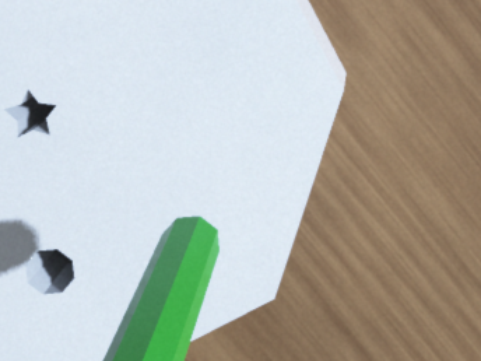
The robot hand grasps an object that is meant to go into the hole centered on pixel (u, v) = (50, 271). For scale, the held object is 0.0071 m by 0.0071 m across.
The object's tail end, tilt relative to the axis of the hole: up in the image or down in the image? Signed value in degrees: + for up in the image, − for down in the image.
-4
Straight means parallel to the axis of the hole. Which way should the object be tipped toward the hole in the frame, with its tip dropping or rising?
dropping
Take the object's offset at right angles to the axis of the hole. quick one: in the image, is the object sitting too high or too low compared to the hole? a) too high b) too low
a
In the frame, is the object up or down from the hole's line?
It's up from the line in the frame.
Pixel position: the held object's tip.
(190, 242)
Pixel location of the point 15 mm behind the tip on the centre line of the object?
(171, 291)
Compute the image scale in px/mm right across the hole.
6.5
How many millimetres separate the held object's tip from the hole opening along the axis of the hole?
37 mm
